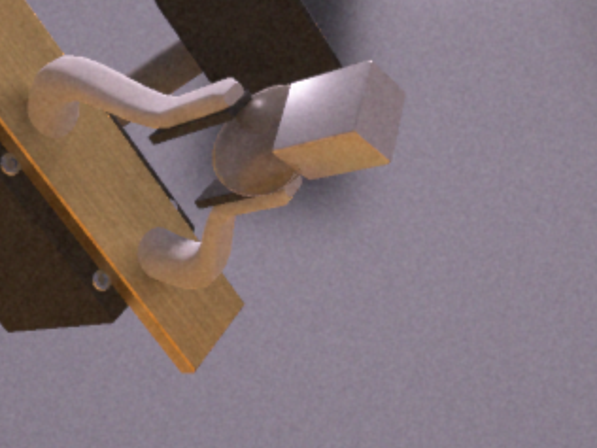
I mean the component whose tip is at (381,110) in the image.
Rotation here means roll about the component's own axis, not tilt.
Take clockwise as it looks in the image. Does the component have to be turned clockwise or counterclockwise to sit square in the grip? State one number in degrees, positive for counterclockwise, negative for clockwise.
-24
